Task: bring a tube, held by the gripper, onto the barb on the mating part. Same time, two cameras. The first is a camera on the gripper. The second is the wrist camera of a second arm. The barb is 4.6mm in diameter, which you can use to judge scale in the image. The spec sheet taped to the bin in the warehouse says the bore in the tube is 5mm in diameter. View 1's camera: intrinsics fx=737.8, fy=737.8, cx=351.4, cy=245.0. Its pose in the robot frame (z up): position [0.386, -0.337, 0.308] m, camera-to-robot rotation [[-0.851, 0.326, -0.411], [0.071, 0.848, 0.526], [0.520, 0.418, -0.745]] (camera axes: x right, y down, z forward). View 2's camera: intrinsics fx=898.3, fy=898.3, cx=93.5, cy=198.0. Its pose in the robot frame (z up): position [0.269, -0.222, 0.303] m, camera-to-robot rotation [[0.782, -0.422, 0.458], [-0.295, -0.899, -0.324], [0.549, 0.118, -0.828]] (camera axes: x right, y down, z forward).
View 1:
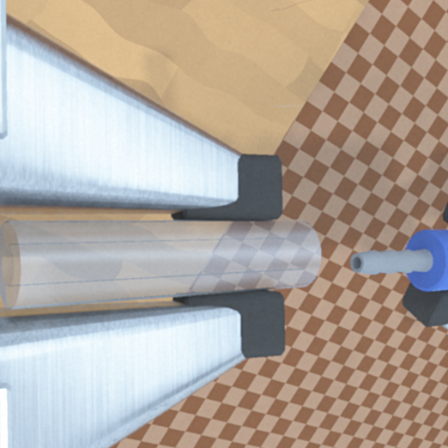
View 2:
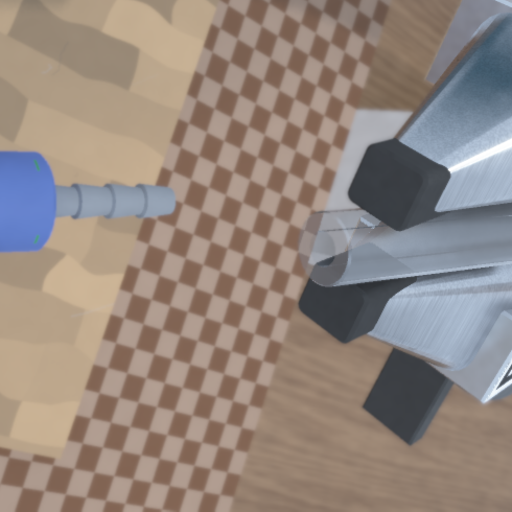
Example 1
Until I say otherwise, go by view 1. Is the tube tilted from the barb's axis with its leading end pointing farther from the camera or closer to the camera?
Closer
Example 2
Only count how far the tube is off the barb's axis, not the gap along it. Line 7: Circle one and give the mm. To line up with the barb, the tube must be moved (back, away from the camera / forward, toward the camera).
Back, away from the camera, 9 mm
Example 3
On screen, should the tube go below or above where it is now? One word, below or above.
below
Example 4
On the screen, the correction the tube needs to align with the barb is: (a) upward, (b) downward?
(b) downward
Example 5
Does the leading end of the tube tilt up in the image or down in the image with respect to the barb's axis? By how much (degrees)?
Up, 1°
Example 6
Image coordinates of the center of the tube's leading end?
[302, 253]
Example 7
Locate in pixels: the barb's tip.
[356, 263]
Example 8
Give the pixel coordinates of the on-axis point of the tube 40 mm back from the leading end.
[31, 264]
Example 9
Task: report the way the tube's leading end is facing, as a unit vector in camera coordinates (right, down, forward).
[0.77, -0.03, 0.64]
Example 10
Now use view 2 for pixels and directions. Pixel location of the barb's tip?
[168, 200]
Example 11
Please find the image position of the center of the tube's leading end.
[322, 248]
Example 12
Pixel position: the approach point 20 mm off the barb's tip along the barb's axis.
[290, 200]
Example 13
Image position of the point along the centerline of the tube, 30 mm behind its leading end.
[472, 234]
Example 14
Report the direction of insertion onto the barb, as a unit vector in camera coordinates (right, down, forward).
[-0.90, 0.00, -0.43]
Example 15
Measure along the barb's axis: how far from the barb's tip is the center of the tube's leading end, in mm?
20 mm
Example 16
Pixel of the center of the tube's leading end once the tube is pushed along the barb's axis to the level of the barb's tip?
[195, 253]
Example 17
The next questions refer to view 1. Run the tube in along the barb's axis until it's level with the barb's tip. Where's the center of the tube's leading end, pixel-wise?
[392, 251]
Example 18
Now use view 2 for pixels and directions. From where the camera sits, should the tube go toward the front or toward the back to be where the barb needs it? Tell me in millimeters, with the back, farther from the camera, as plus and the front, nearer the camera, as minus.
+6 mm
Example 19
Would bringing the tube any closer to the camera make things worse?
Yes
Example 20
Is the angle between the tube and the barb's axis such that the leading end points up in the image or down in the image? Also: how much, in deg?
Down, 3°
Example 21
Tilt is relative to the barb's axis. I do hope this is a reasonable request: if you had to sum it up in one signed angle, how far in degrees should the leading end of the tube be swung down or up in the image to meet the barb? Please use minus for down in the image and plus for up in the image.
+3°
